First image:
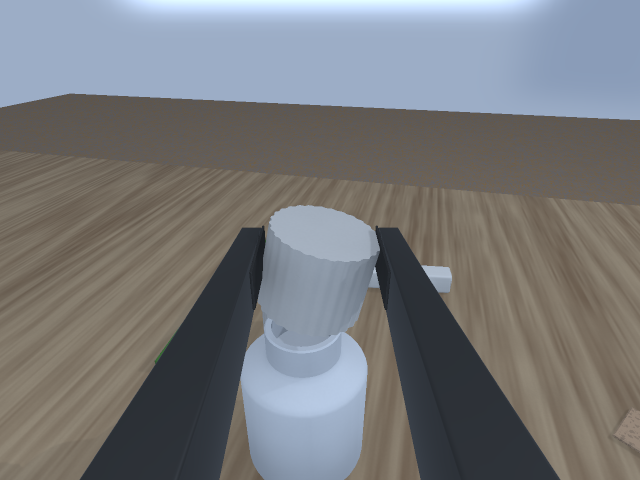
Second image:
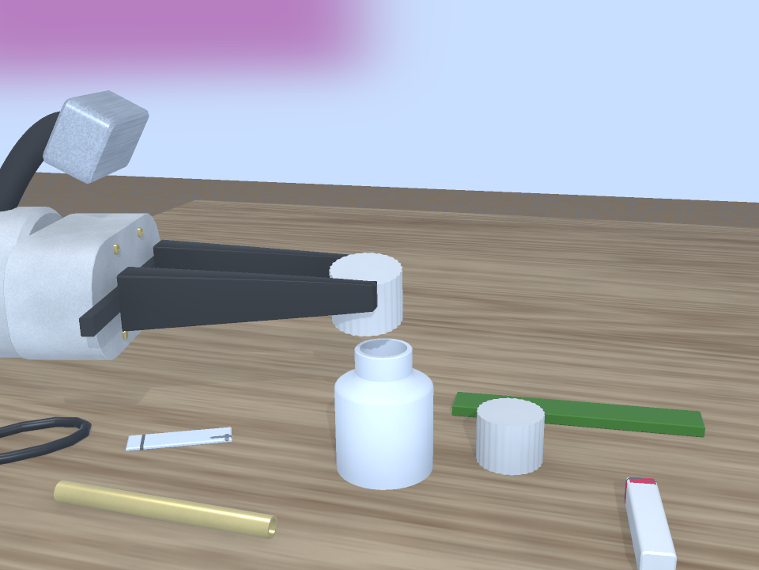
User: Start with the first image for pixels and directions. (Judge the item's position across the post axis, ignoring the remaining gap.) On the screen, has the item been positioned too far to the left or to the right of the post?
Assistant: It has been positioned too far to the right.
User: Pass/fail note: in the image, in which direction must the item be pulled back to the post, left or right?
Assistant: Left
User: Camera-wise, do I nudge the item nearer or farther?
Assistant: farther
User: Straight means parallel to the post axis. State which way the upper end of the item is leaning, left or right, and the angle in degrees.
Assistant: Right, 12 degrees
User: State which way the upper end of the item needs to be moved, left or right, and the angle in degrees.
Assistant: Left, 12 degrees
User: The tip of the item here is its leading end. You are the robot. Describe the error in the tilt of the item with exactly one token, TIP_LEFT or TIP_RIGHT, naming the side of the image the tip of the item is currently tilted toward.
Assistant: TIP_LEFT
